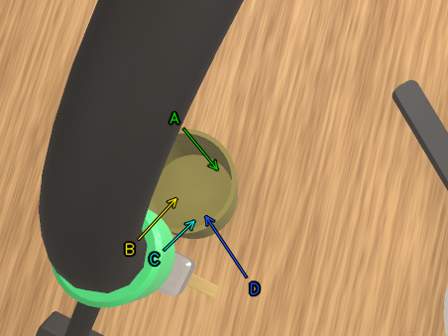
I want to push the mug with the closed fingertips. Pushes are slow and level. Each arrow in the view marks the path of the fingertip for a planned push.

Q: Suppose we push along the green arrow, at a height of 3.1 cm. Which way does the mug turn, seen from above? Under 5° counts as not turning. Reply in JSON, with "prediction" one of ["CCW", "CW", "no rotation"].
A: {"prediction": "CW"}
